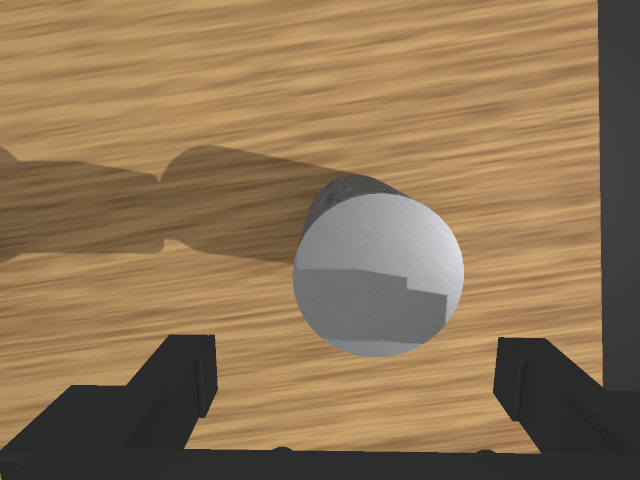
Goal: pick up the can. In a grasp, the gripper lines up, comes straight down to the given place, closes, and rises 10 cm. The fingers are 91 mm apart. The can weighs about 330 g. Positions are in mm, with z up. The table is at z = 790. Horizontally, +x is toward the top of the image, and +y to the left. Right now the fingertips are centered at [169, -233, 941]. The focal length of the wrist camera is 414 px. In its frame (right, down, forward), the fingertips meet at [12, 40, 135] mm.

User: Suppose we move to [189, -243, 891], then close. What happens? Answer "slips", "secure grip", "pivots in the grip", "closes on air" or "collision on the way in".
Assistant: secure grip
